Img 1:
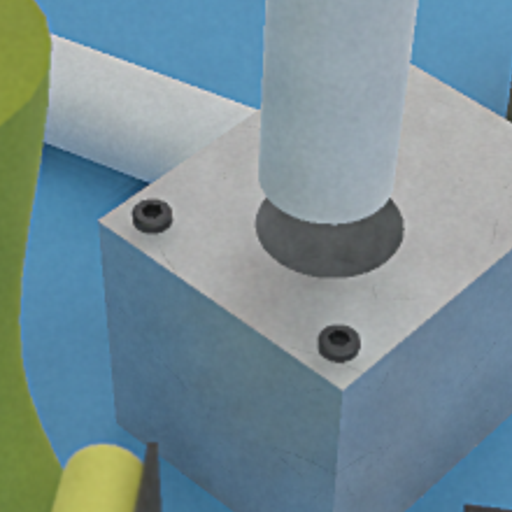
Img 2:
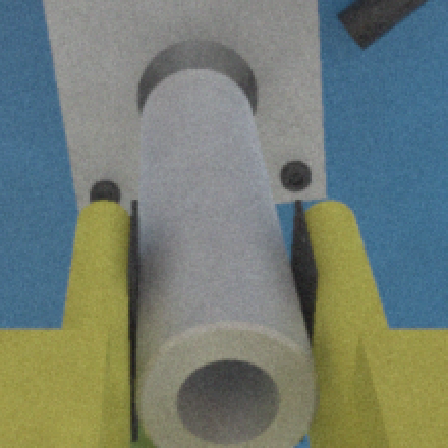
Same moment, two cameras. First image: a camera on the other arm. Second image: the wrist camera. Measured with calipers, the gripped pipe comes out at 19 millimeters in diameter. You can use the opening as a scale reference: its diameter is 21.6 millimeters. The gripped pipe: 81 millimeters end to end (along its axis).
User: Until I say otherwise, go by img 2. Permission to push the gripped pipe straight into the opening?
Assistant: Yes. It's lined up and straight, so slide it straight in.
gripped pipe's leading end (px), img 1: (326, 176)
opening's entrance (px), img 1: (329, 225)
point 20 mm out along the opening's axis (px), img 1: (336, 115)
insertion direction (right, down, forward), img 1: [-0.05, 0.60, 0.80]
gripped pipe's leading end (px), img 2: (196, 122)
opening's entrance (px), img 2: (197, 98)
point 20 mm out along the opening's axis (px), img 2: (200, 141)
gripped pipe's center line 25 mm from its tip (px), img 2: (203, 181)
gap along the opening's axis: 9 mm
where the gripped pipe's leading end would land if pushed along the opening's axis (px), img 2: (195, 102)
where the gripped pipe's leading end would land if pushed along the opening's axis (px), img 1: (323, 226)
